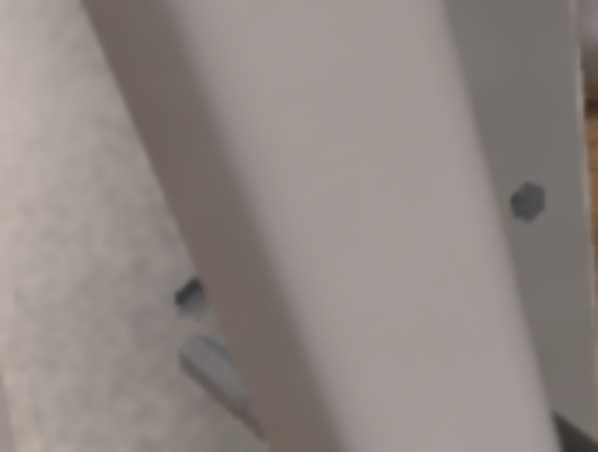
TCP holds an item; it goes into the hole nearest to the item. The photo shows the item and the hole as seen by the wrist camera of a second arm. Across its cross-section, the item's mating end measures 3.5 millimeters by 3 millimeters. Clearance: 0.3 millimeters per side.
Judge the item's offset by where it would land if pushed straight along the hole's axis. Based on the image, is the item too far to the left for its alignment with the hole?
Yes

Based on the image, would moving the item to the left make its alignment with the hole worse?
Yes

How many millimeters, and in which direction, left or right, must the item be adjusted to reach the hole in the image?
4.9 mm, right
